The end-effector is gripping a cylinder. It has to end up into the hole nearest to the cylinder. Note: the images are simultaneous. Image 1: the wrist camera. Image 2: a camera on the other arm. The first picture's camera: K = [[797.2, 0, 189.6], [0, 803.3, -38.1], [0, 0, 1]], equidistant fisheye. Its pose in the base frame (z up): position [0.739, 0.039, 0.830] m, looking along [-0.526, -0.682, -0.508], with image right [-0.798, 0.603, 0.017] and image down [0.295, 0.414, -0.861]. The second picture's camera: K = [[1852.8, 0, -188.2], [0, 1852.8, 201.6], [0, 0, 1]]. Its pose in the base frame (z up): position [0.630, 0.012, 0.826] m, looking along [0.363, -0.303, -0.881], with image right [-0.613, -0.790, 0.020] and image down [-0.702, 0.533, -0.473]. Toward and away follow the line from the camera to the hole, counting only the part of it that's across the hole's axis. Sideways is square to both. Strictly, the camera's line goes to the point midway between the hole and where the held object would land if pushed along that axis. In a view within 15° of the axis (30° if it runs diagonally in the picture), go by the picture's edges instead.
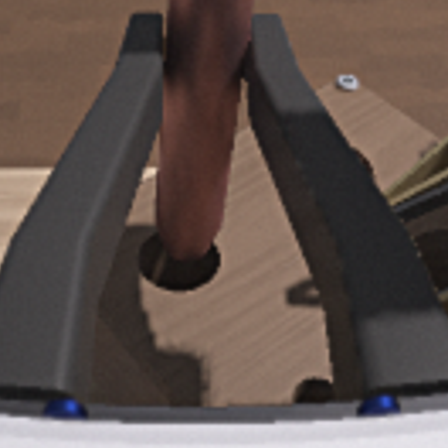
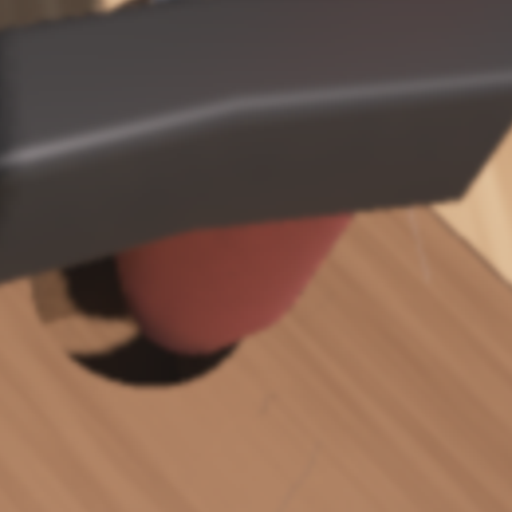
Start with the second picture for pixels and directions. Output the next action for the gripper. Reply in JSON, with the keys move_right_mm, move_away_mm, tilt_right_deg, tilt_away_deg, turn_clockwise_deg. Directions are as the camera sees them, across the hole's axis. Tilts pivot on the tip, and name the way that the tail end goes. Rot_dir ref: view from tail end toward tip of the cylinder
{"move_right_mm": -4.0, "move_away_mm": -0.2, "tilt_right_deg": -1, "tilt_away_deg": 3, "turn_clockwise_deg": 0}
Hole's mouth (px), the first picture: (179, 258)
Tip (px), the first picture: (185, 243)
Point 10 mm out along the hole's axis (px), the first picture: (179, 232)
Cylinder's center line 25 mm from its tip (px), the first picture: (193, 170)
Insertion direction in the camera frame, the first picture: [-0.02, 0.86, 0.51]
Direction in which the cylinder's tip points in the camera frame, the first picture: [-0.07, 0.86, 0.50]
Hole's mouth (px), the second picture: (141, 285)
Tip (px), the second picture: (187, 294)
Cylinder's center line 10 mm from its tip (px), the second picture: (212, 248)
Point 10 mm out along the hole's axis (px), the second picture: (162, 233)
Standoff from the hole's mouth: 0.0015 m
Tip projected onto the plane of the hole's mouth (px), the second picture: (184, 301)
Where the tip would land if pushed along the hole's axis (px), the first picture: (185, 247)
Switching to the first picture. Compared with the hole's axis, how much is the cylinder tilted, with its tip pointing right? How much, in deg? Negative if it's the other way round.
-3
